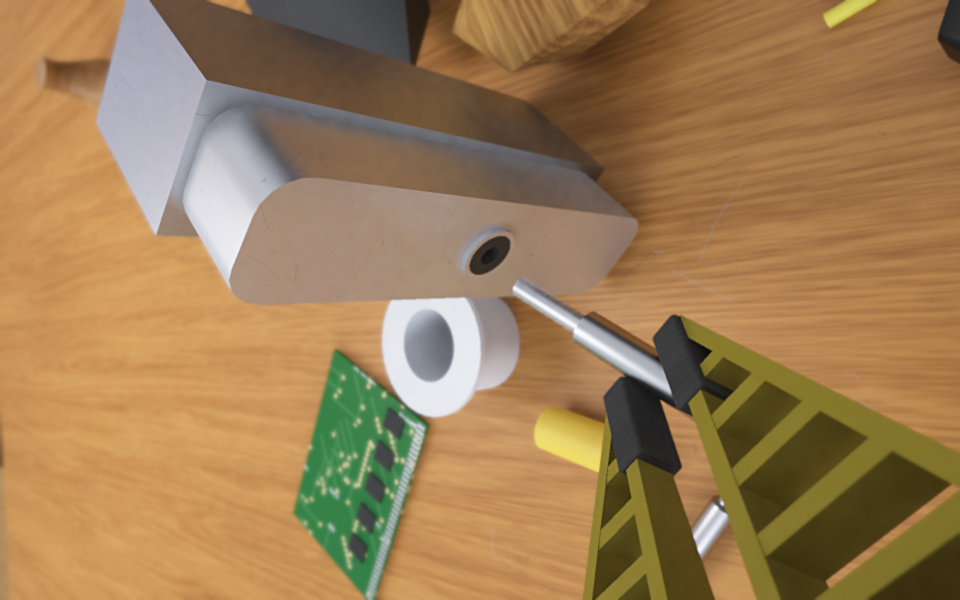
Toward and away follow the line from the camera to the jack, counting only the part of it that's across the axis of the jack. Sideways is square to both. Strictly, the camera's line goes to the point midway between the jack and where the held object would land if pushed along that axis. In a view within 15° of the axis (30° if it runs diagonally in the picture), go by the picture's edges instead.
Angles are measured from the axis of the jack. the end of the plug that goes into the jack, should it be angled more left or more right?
right

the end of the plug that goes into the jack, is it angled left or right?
left

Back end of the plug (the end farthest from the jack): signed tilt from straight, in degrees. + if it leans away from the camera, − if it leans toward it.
-8°
